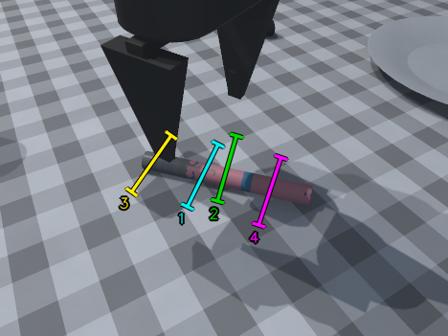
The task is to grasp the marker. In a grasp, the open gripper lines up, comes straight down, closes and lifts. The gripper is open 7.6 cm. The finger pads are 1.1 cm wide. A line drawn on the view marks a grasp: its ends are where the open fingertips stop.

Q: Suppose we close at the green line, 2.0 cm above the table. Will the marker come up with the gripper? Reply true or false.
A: false
